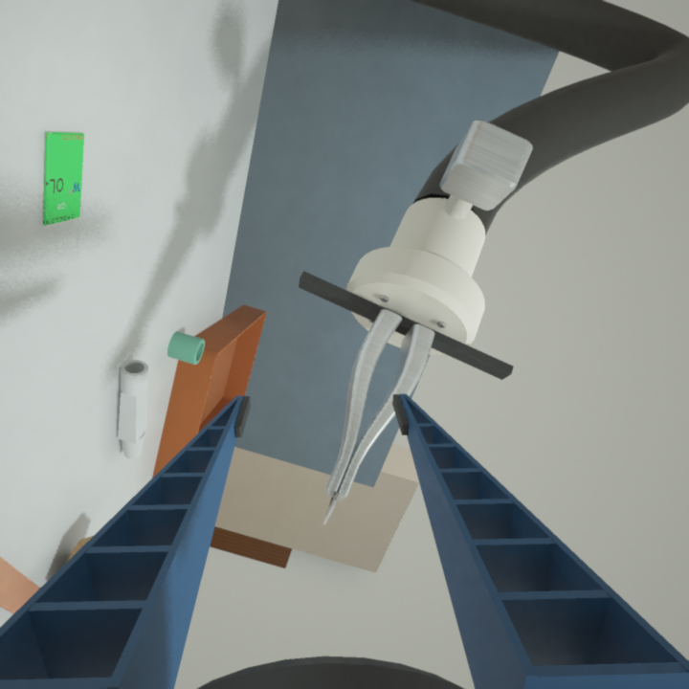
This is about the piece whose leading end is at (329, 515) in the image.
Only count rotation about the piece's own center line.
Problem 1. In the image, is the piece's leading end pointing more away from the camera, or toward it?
toward
